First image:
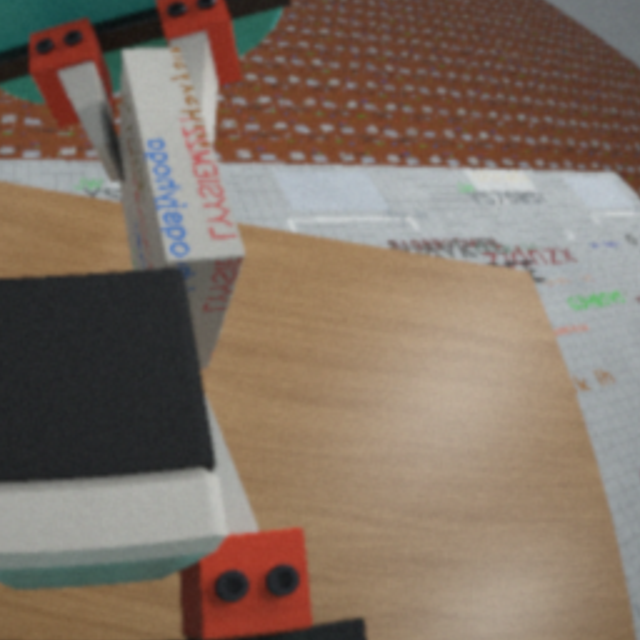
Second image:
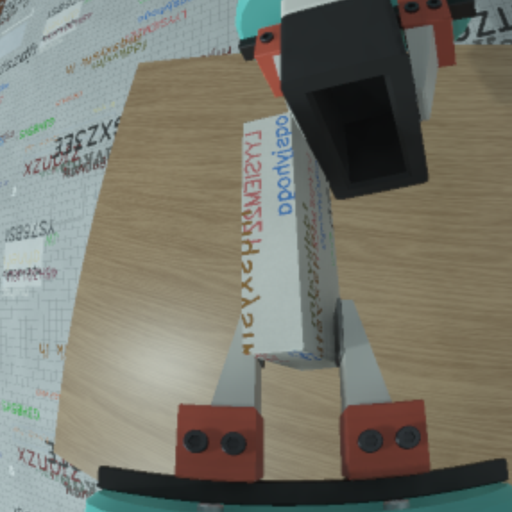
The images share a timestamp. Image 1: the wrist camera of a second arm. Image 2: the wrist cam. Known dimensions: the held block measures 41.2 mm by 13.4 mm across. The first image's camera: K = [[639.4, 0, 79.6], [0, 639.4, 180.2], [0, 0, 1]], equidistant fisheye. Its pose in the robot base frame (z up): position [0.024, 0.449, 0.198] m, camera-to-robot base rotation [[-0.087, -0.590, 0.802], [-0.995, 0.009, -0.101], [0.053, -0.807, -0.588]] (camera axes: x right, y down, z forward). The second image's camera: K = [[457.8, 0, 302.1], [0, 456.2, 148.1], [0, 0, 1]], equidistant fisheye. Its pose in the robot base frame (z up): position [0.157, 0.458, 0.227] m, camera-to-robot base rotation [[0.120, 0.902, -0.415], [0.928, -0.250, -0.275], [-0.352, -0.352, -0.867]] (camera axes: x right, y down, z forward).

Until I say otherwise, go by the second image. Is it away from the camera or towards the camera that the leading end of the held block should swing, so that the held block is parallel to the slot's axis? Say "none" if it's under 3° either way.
away

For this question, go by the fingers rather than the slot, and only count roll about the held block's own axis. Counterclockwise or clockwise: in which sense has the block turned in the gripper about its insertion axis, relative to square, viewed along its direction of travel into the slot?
Counterclockwise

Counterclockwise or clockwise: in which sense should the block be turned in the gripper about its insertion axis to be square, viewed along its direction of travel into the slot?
Clockwise

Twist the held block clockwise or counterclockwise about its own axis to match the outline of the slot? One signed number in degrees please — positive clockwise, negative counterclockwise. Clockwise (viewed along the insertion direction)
0
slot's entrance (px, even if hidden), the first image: (73, 357)
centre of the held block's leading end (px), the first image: (191, 323)
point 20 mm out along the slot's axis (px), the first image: (67, 268)
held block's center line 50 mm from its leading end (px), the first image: (152, 144)
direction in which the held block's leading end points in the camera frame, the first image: [0.07, 0.72, -0.69]
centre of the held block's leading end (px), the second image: (290, 155)
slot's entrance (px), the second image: (365, 140)
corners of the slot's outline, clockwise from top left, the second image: (311, 95), (384, 78), (407, 175), (351, 187)
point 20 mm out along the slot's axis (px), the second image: (373, 195)
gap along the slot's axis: 3 mm
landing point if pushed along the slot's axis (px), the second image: (290, 147)
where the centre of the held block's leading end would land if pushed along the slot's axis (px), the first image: (194, 338)
